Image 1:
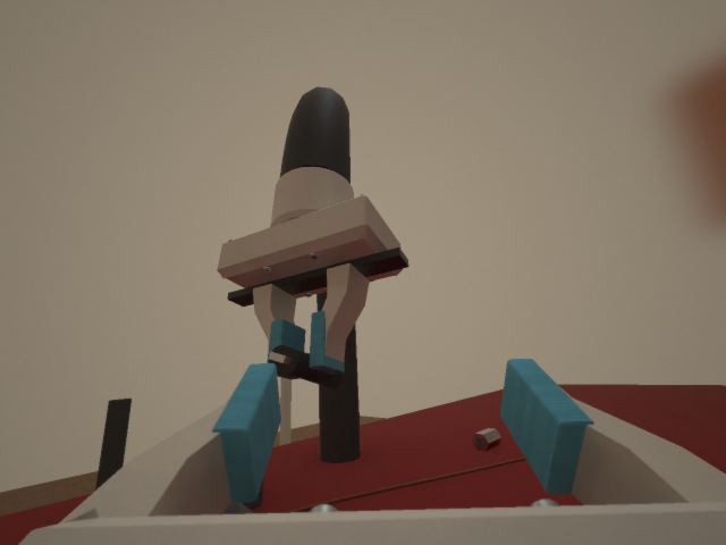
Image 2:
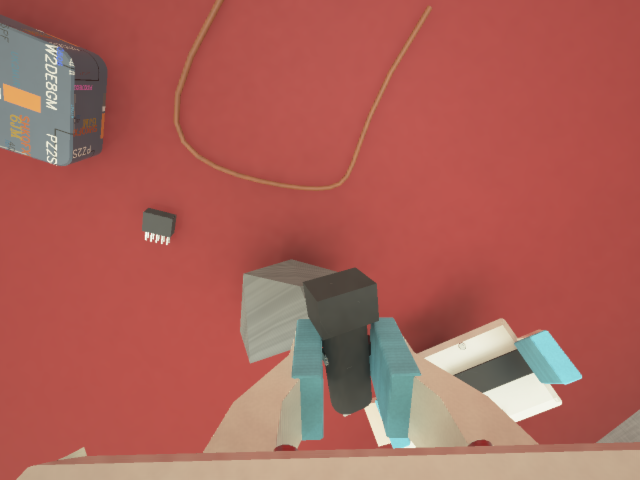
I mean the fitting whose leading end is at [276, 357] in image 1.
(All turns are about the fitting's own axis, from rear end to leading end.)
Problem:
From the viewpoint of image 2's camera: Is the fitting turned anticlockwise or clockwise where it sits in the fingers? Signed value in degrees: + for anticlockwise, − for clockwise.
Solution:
19
